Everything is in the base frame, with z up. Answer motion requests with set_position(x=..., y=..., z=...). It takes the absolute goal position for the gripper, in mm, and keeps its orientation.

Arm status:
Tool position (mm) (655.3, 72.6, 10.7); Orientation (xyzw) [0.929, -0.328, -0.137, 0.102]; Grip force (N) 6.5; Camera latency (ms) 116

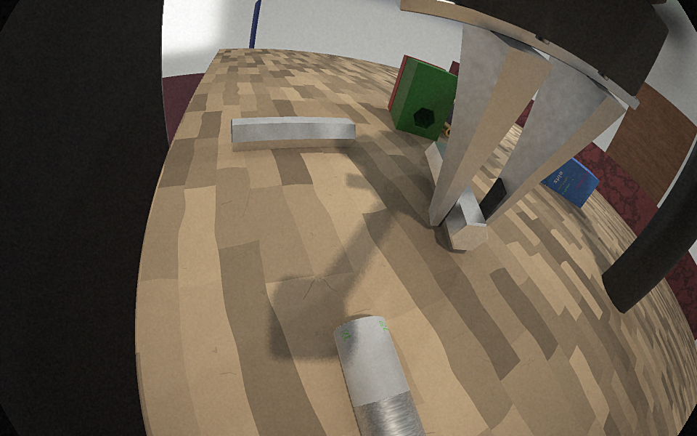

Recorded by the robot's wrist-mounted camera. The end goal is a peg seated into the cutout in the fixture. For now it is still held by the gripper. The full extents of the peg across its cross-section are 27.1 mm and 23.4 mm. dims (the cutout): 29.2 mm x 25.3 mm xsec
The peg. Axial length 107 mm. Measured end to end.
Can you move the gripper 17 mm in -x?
set_position(x=638.3, y=72.6, z=10.7)

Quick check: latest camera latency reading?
116 ms
